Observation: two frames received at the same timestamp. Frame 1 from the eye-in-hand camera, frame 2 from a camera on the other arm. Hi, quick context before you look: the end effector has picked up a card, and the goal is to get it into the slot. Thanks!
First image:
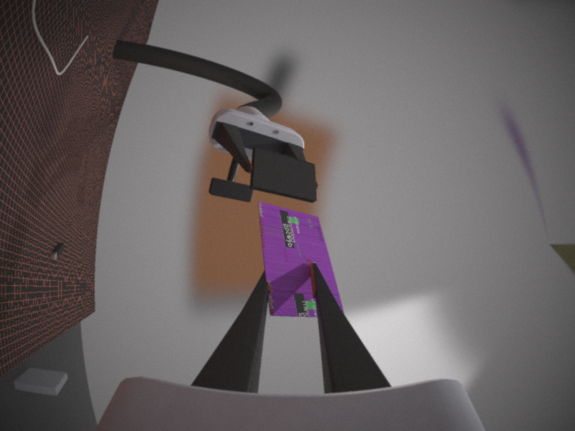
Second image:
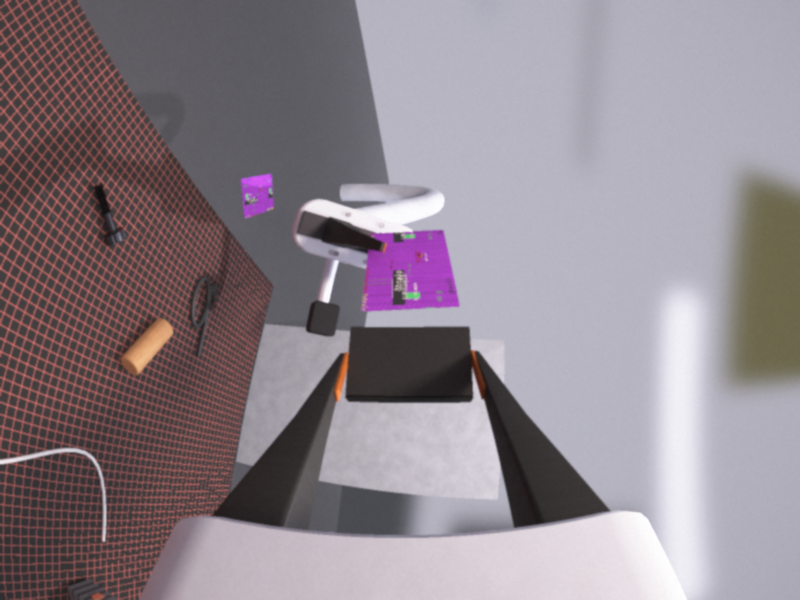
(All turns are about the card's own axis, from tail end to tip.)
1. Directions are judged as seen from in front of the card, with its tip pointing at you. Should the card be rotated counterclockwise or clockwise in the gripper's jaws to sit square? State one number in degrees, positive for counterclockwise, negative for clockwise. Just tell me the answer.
-30
